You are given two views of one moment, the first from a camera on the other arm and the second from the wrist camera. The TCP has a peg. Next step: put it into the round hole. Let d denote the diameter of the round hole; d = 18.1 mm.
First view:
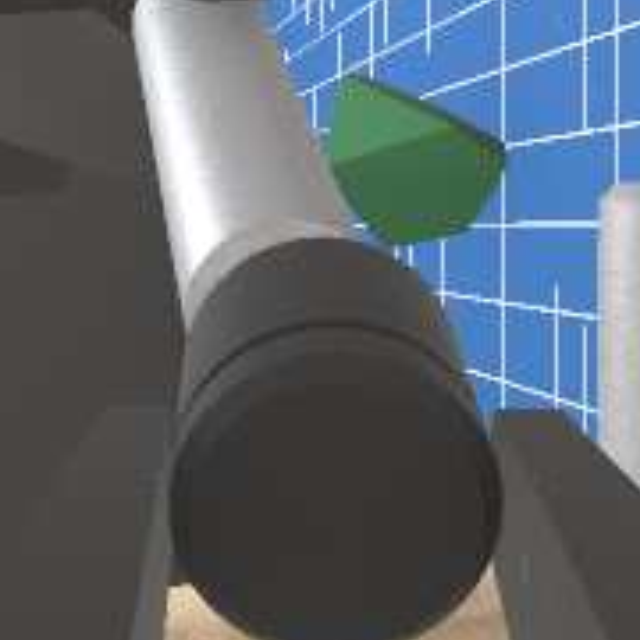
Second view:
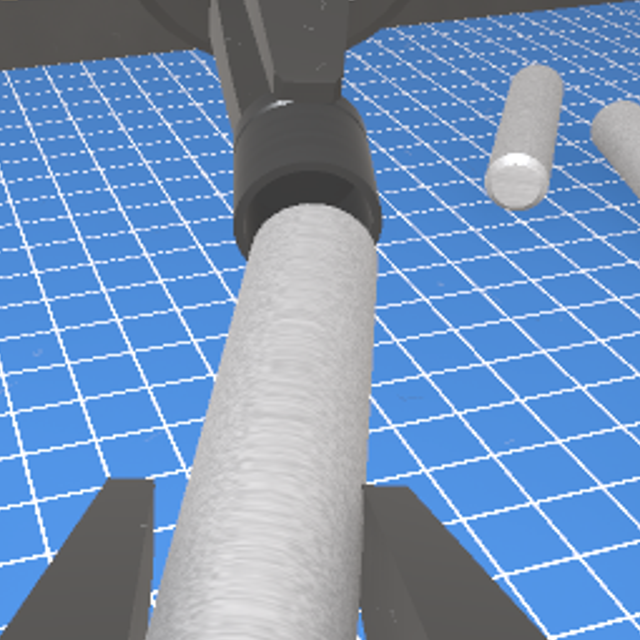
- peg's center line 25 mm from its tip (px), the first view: [248, 193]
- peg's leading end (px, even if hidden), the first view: [285, 319]
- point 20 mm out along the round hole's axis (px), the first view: [312, 279]
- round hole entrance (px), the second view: [307, 225]
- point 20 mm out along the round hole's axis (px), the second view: [316, 314]
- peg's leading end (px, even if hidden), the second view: [314, 254]
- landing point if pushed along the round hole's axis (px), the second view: [310, 210]
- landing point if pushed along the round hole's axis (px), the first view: [288, 369]
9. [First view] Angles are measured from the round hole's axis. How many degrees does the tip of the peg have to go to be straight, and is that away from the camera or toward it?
9.0°, toward the camera
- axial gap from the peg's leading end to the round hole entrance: 10.5 mm
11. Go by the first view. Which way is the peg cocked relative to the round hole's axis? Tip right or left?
right
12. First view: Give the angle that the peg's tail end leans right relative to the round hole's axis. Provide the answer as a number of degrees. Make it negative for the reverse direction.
-6.8
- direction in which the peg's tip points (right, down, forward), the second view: [0.16, -0.49, 0.86]
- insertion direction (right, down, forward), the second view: [0.01, -0.61, 0.79]
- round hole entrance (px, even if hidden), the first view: [321, 367]
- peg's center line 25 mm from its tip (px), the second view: [298, 357]
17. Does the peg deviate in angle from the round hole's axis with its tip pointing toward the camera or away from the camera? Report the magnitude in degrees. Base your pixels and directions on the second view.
8.8° away
